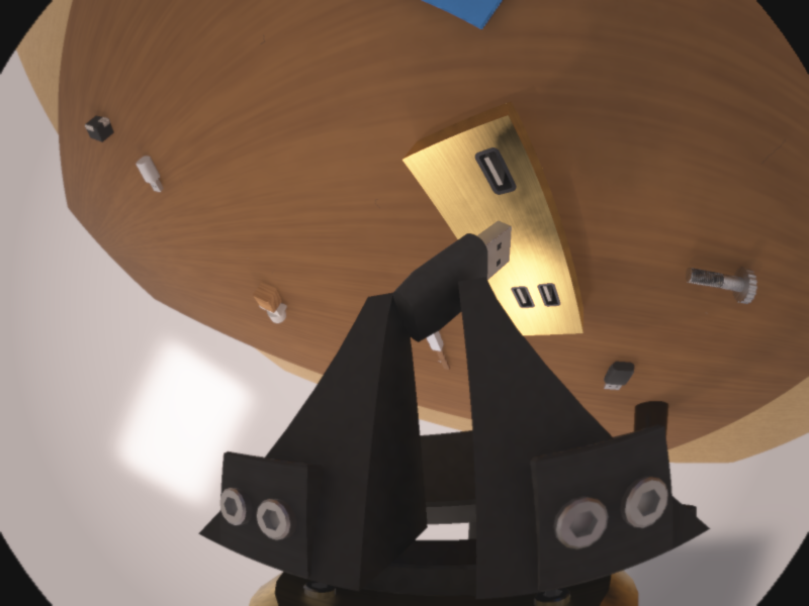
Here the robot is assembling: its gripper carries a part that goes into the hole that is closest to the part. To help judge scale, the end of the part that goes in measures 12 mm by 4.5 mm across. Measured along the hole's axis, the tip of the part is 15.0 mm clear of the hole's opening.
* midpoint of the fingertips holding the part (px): (430, 298)
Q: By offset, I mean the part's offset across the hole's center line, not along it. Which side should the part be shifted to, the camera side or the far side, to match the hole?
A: The camera side, 12 mm.
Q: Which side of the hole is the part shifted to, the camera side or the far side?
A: The far side, 12 mm.
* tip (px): (504, 241)
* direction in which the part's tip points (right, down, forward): [0.75, -0.57, 0.33]
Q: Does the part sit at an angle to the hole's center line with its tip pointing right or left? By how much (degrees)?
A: right, 28°
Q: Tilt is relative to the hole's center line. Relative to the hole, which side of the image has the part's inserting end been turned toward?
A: Right
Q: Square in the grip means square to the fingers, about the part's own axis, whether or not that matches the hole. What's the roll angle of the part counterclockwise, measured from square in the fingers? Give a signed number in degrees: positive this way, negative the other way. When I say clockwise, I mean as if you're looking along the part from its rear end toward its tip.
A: -7
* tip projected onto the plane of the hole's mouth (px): (510, 209)
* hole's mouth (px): (496, 172)
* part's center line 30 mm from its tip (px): (424, 304)
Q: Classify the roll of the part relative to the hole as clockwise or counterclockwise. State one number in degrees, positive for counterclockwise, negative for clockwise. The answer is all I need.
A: -21
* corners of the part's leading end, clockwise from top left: (497, 219), (512, 225), (509, 261), (497, 255)
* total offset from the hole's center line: 13 mm
